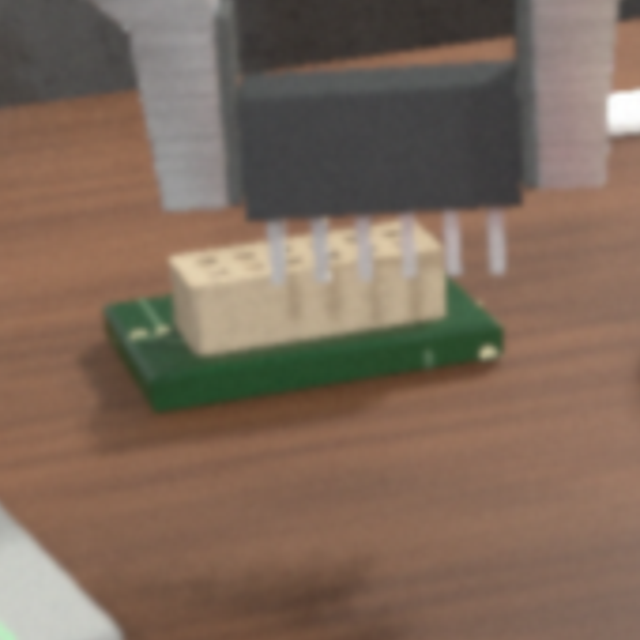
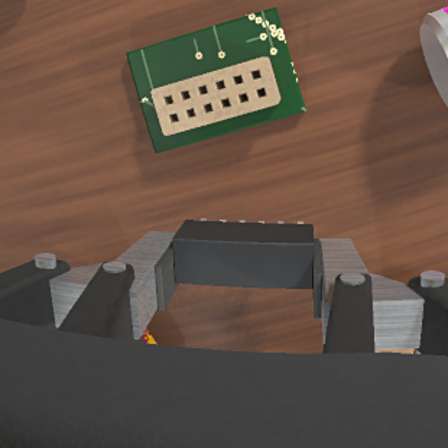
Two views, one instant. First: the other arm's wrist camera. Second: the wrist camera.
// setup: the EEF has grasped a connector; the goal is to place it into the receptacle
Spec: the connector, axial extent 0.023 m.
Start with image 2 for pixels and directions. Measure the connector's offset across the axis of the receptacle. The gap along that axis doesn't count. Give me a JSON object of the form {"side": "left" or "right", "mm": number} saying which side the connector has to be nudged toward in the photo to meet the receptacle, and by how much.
{"side": "left", "mm": 10.8}
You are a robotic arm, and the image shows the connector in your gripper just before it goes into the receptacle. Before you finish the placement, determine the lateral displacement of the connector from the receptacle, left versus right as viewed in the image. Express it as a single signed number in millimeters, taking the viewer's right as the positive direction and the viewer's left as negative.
+10.8 mm
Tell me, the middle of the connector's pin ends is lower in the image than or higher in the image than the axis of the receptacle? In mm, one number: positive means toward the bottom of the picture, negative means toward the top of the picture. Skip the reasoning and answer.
35.1
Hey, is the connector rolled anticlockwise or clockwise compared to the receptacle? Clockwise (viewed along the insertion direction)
clockwise
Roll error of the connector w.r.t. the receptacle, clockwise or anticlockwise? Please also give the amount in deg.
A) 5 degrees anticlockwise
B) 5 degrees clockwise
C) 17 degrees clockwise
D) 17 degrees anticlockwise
C
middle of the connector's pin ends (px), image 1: (387, 269)
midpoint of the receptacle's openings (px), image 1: (305, 252)
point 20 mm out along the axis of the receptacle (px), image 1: (294, 104)
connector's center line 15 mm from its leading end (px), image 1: (380, 145)
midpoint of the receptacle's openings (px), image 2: (213, 96)
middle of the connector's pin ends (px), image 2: (252, 232)
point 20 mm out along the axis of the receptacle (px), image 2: (199, 103)
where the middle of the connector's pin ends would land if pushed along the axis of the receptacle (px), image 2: (255, 222)
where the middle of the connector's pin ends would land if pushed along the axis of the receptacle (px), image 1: (392, 340)
